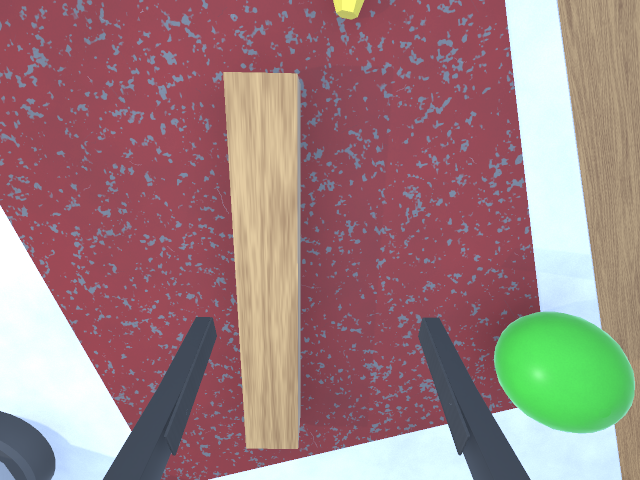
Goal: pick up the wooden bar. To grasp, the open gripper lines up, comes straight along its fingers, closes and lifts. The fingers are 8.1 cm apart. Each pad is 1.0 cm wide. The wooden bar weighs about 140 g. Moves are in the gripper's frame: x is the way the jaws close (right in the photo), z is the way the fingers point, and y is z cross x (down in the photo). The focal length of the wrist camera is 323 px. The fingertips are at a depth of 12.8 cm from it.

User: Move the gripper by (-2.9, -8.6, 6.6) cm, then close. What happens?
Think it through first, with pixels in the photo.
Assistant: Open fingertips: (157, 67) and (346, 68)
Their height above the table: 4.4 cm
Way in: clear.
Between the pads: nothing. They close 1.4 cm short of it.
Answer: The fingers miss it, and close on air.

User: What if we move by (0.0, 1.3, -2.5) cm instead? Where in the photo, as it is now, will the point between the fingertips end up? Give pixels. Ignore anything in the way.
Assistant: (317, 407)

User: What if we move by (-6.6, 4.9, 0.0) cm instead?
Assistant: (177, 401)
